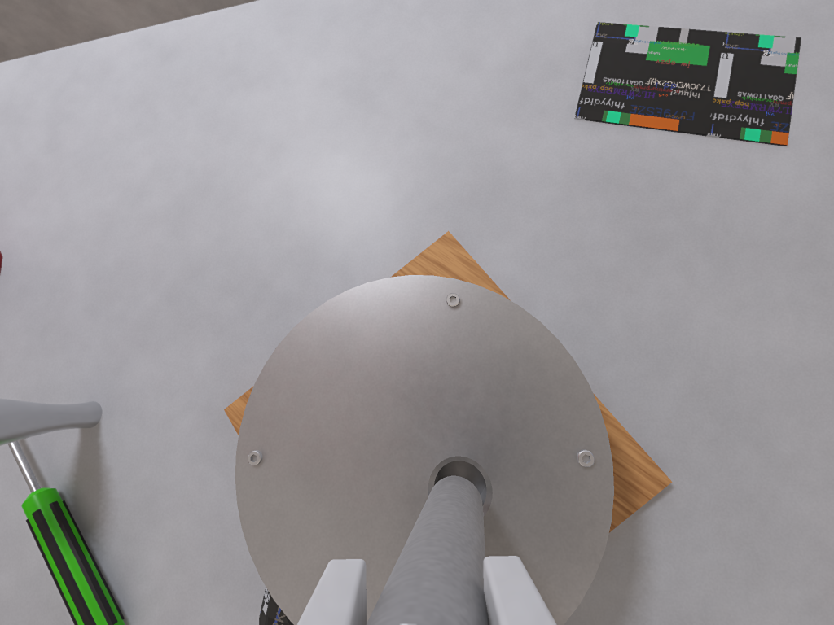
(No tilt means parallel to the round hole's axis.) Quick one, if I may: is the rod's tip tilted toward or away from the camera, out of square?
Away
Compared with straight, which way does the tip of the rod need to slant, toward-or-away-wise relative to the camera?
Toward the camera
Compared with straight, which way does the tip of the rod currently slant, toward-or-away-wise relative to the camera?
Away from the camera
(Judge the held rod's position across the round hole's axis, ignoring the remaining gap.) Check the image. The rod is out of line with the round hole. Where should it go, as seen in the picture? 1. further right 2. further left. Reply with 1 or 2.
1
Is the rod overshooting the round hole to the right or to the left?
left
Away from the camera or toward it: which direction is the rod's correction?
Toward the camera.
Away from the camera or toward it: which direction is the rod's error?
Away from the camera.
